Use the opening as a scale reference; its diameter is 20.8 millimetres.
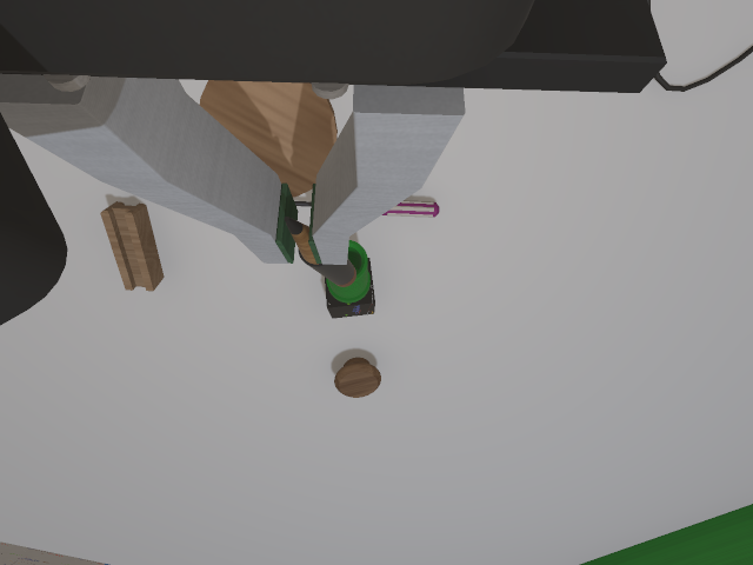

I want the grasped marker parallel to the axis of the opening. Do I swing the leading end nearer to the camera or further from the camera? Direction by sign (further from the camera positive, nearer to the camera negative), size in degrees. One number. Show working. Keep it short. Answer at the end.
Leading end at [344, 274]
50 mm back along its center line: [326, 257]
If it were straight, that would be at [337, 240]
The difference has a component of 14.5 px nearer to the camera
At about 2.0 px/mm, that's 14.5 / 2.0 = 7.2 mm
Its rear end leans asin(7.2 / 50) = 8° that way, so its leading end points further from the camera
Answer: -8

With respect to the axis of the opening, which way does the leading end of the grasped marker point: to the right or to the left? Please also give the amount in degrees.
7 deg right

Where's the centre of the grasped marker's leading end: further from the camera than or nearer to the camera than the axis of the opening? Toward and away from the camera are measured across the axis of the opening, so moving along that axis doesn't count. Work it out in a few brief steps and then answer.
Leading end at [344, 274], opening at [345, 260]
Gap along the axis ≈ 3.9 mm
Pushed straight in, it lands at [344, 276]
Its miss has a component of 16.1 px nearer to the camera
Scale that way ≈ 1.51 px/mm
Offset = 16.1 / 1.51 = 10.7 mm
Answer: Nearer
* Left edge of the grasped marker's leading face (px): [333, 276]
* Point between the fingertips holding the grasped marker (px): [307, 237]
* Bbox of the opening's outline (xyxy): [328, 244, 361, 275]
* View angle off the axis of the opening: 21 deg
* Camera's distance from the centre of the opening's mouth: 21.2 cm
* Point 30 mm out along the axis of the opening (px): [341, 240]
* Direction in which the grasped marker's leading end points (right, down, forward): [0.07, 0.14, 0.99]
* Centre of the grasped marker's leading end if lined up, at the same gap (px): [344, 257]
